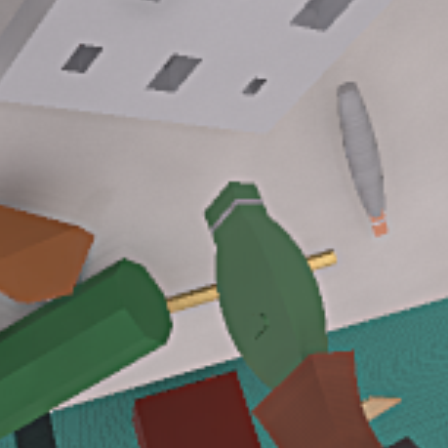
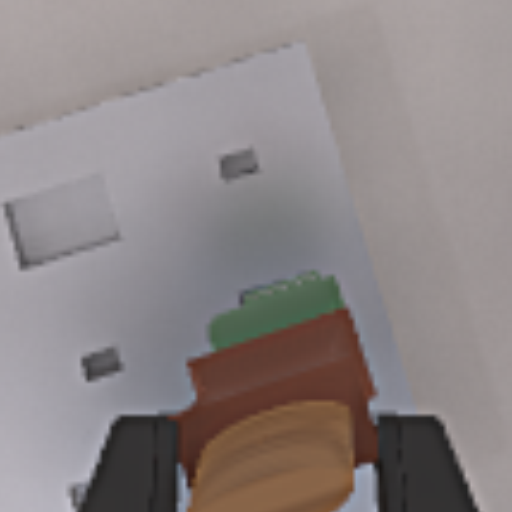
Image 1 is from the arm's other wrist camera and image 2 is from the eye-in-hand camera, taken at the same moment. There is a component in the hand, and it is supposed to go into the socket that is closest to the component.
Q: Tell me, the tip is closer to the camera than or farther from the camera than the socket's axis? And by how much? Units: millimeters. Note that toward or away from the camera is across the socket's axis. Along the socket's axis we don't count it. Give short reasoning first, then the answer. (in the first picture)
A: Tip at [228, 197], socket at [173, 73]
Gap along the axis ≈ 23.8 mm
Pushed straight in, it lands at [188, 84]
Its miss has a component of 14.8 px farther from the camera
Scale that way ≈ 3.29 px/mm
Offset = 14.8 / 3.29 = 4.5 mm
Answer: 4.5 mm farther
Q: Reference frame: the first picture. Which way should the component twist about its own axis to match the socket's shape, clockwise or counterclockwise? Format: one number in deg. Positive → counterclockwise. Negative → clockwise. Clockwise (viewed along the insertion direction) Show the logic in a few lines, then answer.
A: Across its tip, its midline runs from [216, 196] to [240, 197]
Matched to the socket, that would run from [216, 196] to [240, 198]
So it's rolled about 1° counterclockwise
Answer: -1
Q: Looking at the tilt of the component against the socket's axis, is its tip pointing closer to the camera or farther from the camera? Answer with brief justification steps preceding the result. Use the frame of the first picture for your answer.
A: If it were straight, the component would be seen about 62° from end-on
It's seen about 60° from end-on
Its tail end leans 62 - 60 = 2° closer to the camera, so its tip points farther from the camera
Answer: Farther
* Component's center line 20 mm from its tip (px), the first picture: [271, 303]
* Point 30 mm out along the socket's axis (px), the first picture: [225, 221]
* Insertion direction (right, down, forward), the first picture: [-0.35, -0.75, 0.55]
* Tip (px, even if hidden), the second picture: [288, 303]
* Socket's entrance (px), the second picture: [280, 305]
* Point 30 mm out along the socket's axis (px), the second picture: [283, 361]
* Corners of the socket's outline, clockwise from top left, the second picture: [237, 292], [308, 269], [323, 319], [251, 342]
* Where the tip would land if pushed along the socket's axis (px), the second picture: [285, 265]
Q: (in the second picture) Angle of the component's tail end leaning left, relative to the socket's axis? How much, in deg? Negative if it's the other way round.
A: 2
